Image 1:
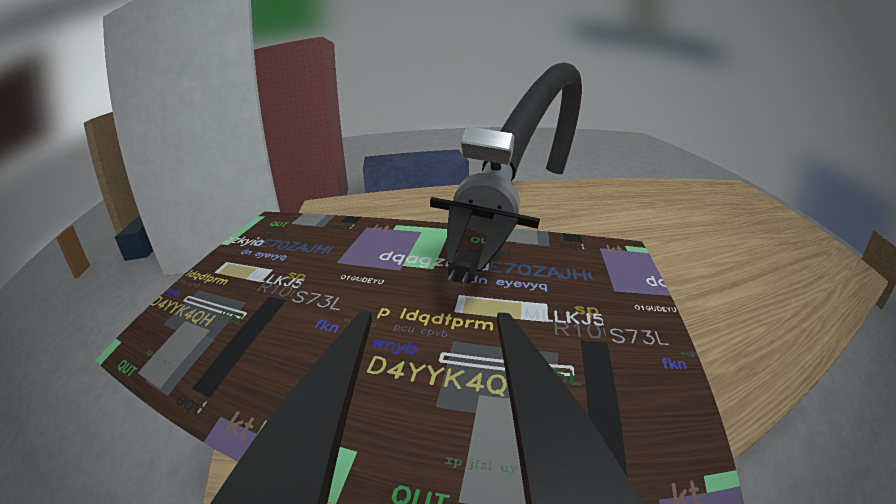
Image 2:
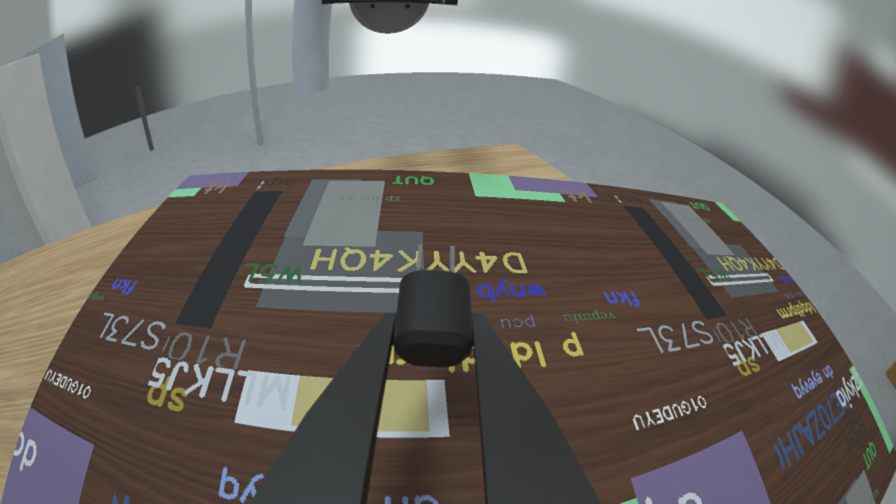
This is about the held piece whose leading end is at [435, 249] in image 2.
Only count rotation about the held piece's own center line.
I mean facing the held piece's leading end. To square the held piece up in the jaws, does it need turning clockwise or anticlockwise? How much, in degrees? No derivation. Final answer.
clockwise, 5 degrees
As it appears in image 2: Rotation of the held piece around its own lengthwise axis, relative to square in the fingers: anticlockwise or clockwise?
clockwise
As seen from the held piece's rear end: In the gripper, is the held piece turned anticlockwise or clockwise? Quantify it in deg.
clockwise, 5 degrees
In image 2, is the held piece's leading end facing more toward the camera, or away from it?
away
